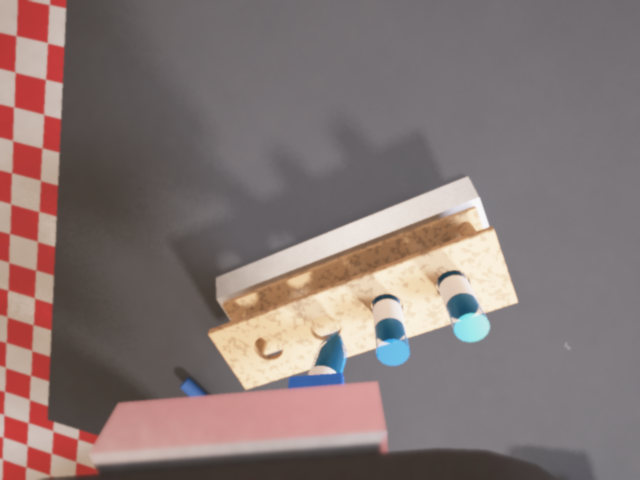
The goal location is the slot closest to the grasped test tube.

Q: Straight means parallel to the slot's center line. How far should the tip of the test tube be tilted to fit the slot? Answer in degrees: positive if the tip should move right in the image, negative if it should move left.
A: -10°
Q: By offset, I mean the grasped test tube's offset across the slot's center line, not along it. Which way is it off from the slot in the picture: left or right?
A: Right
